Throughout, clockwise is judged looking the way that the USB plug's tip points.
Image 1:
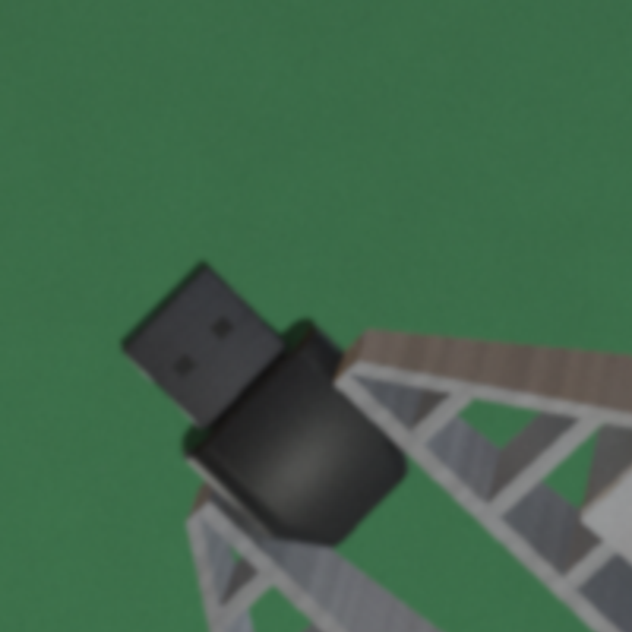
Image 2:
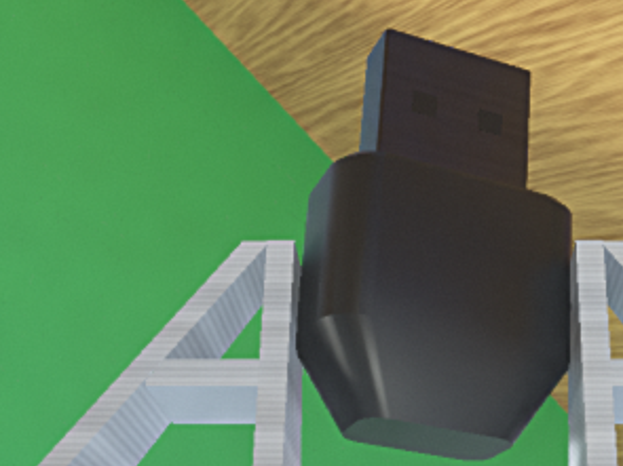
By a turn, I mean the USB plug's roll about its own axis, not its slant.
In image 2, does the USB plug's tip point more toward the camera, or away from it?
Away
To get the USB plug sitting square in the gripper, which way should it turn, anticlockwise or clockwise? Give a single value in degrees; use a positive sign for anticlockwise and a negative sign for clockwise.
23
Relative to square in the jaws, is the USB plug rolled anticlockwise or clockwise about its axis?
Clockwise
